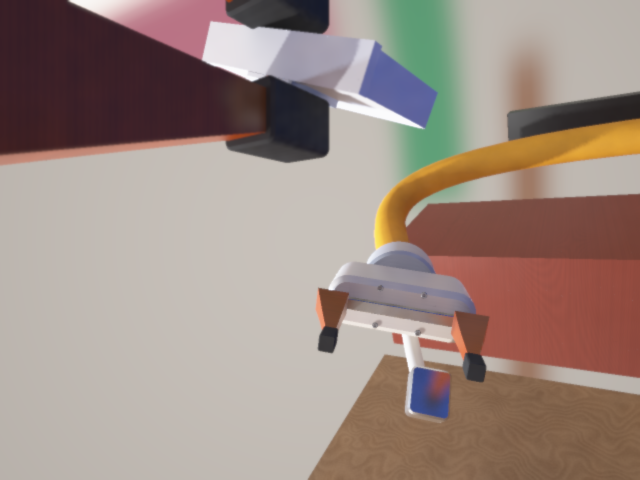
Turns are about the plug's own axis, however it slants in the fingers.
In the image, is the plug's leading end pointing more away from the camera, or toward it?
away

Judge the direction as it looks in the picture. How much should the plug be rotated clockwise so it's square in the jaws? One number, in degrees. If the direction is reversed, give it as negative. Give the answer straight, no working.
-21.9
